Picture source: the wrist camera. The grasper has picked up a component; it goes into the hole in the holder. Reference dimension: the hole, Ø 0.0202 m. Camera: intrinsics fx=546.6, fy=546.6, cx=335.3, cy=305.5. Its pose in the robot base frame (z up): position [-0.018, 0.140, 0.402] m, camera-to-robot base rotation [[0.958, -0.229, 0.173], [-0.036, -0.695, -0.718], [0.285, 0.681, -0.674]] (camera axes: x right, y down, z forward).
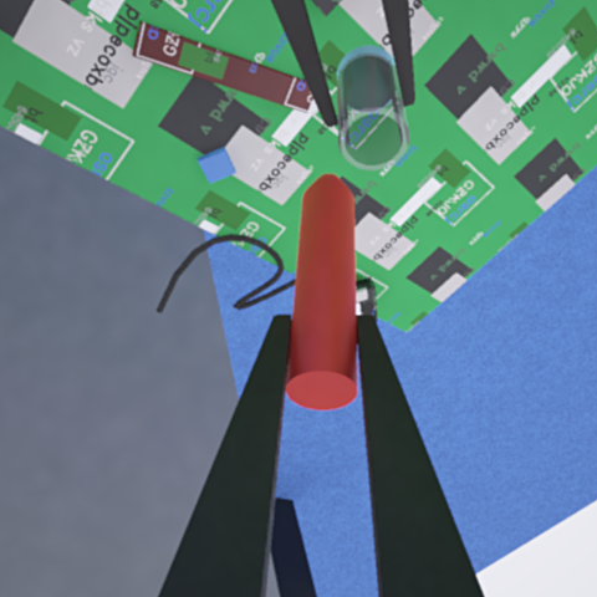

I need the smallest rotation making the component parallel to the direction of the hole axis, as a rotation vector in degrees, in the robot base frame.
[0, 1, 0]

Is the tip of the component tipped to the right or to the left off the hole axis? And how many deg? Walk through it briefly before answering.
Tip at [328, 183]
50 mm back along its center line: [325, 296]
If it were straight, that would be at [329, 296]
The difference has a component of 4.0 px to the left
At about 3.77 px/mm, that's 4.0 / 3.77 = 1.1 mm
Its rear end leans asin(1.1 / 50) = 1° that way, so its tip points to the right
=> Right, 1 deg

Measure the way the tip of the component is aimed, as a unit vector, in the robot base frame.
[0.30, 0.04, -0.95]

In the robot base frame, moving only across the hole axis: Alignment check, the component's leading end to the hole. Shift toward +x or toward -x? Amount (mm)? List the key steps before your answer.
Move to the right ≈ 15.8 mm, along [0.96, 0.03, 0.28]
Move further from the camera ≈ -1.8 mm, along [0.04, -1.00, -0.03]
x: 15.8 × 0.96 + -1.8 × 0.04 = 15.1 mm
=> +x, 15.1 mm

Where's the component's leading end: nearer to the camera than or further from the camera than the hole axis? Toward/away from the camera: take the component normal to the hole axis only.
Further

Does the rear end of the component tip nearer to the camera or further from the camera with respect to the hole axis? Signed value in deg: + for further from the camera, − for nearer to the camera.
0
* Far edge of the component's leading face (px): [329, 193]
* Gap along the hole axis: 20.8 mm
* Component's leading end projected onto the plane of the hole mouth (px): [328, 148]
